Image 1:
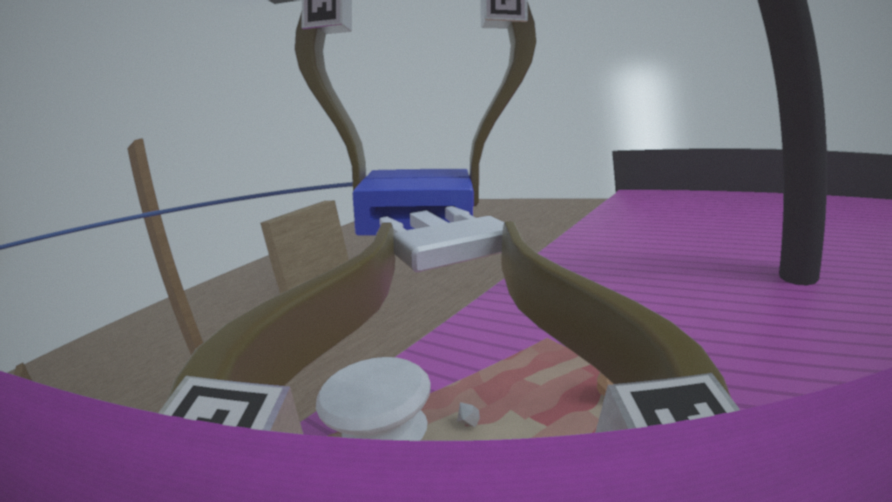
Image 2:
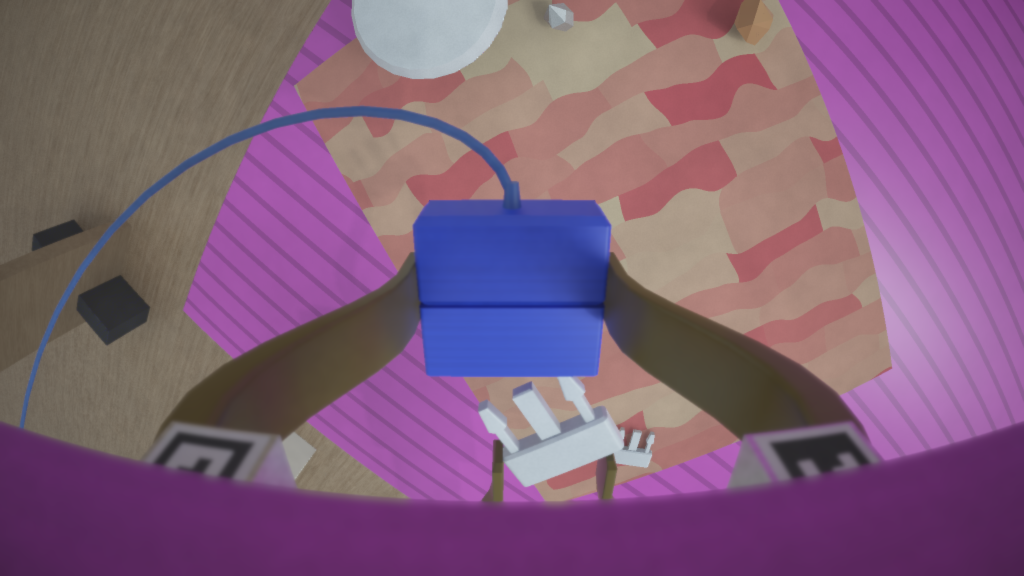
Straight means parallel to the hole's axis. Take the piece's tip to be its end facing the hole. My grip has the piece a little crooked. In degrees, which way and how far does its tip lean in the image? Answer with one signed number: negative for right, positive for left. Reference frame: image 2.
29°
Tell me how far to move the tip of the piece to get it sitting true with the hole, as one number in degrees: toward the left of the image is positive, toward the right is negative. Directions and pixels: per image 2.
-29°
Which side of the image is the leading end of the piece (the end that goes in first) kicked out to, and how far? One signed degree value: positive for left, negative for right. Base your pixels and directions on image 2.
29°
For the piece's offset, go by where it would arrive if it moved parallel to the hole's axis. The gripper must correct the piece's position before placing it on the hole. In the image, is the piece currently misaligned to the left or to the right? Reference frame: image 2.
To the right
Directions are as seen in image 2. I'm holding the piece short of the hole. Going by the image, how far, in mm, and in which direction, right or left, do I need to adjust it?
2.7 mm, left
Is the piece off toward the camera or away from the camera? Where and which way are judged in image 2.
toward the camera
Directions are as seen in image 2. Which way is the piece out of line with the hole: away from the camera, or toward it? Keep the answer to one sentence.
It is out of line toward the camera.
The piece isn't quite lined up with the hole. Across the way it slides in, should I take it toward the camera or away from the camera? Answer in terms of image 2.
away
